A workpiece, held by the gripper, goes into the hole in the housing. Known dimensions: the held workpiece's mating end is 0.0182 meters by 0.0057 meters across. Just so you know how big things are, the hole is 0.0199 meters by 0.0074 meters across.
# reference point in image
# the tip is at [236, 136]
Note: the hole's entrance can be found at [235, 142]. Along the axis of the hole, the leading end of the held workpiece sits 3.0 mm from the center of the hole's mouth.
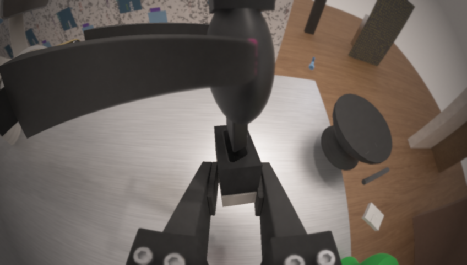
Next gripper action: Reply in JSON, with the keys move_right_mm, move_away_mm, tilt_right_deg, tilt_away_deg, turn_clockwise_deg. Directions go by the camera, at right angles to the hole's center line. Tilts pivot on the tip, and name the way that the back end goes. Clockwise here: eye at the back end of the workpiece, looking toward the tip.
{"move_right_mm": -0.5, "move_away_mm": -0.1, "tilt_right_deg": 1, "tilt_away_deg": 1, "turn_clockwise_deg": 0}

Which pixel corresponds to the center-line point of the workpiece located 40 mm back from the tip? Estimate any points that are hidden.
[235, 23]

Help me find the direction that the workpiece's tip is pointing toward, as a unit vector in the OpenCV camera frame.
[0.01, 0.80, 0.59]

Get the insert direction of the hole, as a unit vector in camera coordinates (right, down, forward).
[-0.01, 0.81, 0.58]

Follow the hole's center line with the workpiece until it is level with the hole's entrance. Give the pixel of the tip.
[236, 142]
